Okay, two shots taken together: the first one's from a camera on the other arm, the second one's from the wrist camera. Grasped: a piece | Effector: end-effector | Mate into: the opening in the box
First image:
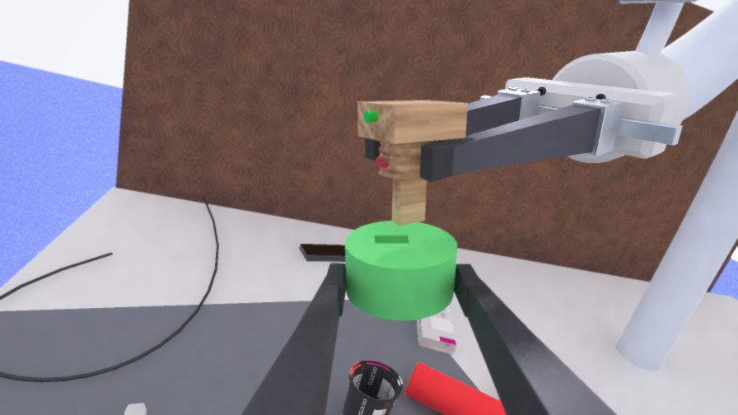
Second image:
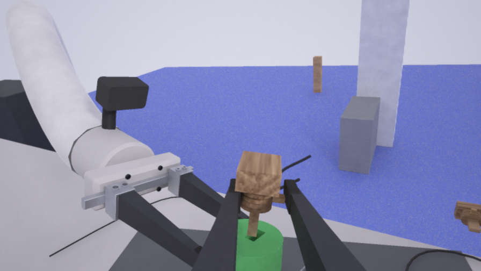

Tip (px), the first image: (408, 221)
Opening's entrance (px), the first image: (391, 239)
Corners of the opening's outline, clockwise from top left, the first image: (374, 235), (408, 235), (409, 243), (374, 243)
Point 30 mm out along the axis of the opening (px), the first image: (393, 170)
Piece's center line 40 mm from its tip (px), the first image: (411, 124)
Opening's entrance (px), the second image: (255, 234)
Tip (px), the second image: (252, 230)
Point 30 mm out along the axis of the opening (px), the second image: (257, 194)
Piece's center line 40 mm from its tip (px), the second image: (259, 174)
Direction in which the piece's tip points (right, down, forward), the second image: [-0.09, 0.96, 0.27]
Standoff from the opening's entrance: 7.1 mm
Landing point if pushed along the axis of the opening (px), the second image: (251, 240)
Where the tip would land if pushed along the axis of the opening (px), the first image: (407, 237)

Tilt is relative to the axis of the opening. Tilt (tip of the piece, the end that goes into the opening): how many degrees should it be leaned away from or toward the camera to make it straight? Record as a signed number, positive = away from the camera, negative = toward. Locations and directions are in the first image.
5°

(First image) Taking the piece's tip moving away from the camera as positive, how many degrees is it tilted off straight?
-5°

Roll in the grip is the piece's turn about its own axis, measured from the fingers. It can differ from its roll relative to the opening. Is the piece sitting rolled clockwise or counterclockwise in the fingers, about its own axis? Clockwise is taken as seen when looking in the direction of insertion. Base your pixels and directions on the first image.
Clockwise

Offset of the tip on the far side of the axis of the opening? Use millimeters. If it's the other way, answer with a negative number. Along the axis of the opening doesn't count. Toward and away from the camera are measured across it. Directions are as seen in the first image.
2.8

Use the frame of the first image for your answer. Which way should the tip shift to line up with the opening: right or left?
Left

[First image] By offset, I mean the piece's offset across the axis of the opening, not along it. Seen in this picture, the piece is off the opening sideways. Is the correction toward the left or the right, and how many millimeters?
Toward the left, 6.7 mm

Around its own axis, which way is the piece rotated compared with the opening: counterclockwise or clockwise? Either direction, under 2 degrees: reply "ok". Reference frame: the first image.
Counterclockwise

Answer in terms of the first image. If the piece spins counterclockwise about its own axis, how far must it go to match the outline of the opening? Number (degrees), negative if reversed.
-32
